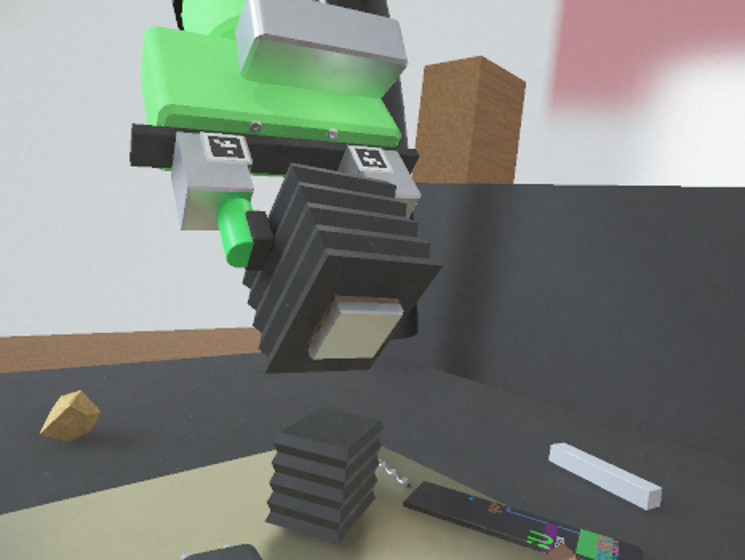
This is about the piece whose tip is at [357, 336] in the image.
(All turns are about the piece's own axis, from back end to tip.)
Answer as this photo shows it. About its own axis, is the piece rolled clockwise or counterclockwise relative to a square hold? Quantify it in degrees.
7° clockwise
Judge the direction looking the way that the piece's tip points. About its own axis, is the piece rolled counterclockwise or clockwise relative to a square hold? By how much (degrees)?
7° counterclockwise
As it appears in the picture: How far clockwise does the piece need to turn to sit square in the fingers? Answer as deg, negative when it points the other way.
-7
